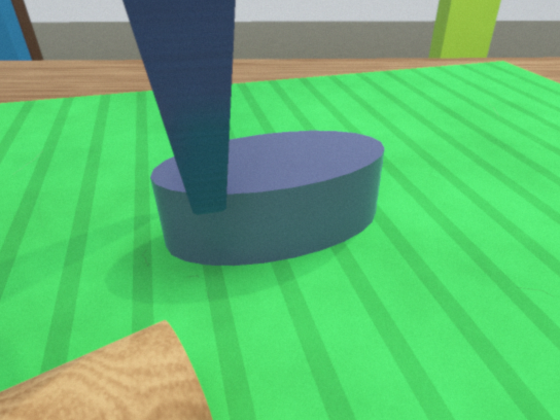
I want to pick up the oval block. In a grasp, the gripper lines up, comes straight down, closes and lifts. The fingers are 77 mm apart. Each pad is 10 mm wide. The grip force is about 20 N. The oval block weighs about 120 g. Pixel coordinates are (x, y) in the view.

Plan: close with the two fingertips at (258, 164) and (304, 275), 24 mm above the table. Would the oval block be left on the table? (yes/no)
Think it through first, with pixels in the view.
Way in: a finger hits the oval block at (248, 146).
Answer: yes
